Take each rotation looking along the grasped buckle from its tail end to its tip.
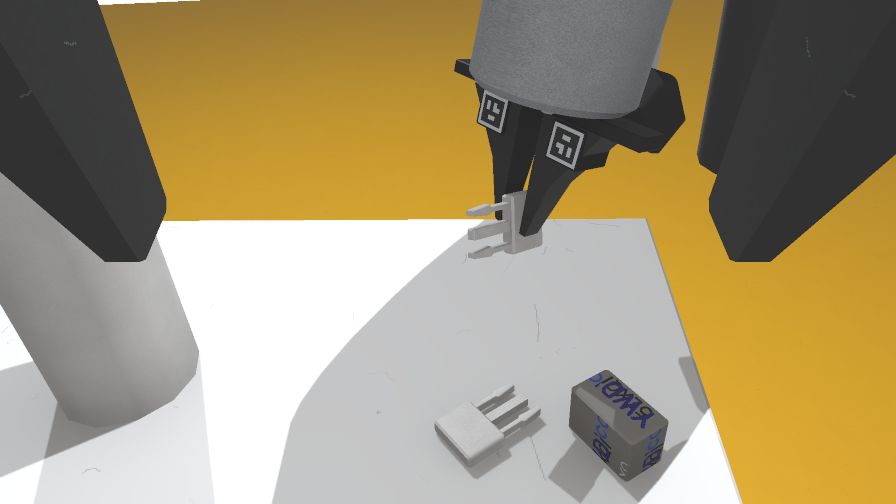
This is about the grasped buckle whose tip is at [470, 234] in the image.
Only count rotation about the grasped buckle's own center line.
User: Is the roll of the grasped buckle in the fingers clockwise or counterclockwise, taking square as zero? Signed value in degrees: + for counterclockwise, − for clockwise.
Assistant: -19
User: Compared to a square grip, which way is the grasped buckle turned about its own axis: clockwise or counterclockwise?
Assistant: clockwise
